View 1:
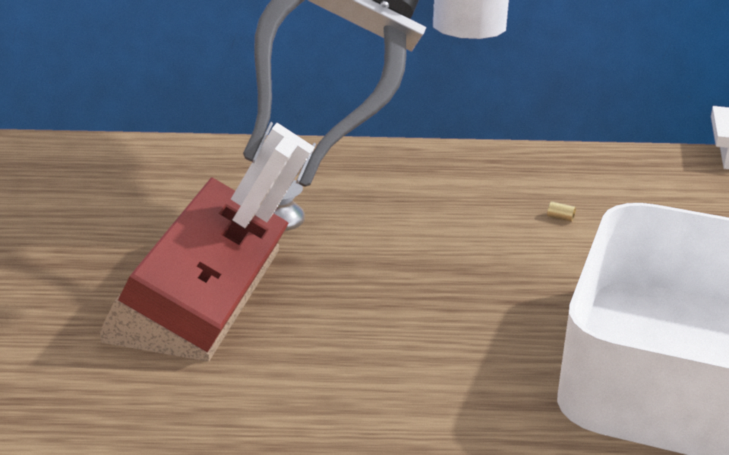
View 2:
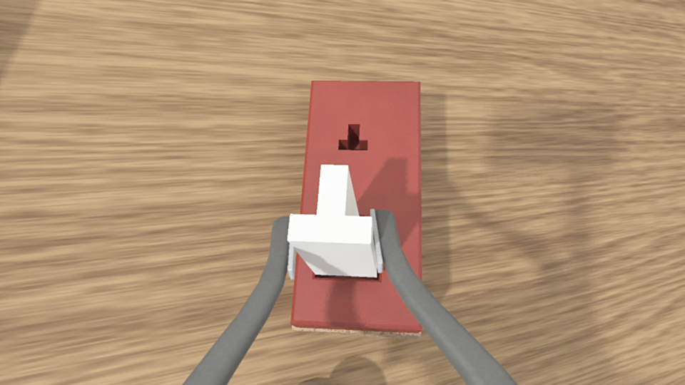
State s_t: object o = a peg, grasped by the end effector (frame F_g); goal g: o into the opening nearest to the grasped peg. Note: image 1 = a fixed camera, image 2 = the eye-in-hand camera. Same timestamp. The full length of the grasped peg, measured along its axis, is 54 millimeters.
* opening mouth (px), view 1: (239, 228)
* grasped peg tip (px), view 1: (246, 214)
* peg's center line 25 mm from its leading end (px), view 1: (265, 182)
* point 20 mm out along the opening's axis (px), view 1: (253, 202)
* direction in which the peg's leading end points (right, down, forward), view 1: [-0.48, 0.70, 0.52]
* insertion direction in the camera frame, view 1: [-0.45, 0.72, 0.53]
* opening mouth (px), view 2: (348, 246)
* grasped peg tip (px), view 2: (347, 245)
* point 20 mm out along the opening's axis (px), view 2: (345, 234)
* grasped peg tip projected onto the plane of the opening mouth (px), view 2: (348, 251)
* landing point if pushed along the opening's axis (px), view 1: (239, 226)
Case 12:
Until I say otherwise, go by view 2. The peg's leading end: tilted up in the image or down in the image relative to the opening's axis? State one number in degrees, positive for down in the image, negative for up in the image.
0
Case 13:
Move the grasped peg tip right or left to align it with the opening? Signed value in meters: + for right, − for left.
-0.0002
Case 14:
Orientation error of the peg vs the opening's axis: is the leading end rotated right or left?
right
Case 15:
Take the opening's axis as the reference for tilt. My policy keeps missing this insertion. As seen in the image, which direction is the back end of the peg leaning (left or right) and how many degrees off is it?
Left, 2 degrees
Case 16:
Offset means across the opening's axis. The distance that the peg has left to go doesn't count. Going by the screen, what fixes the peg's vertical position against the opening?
Bring it higher
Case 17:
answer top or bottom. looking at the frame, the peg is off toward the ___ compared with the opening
bottom
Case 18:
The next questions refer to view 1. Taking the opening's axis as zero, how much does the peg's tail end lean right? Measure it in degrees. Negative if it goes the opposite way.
2
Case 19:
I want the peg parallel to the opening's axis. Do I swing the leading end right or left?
right
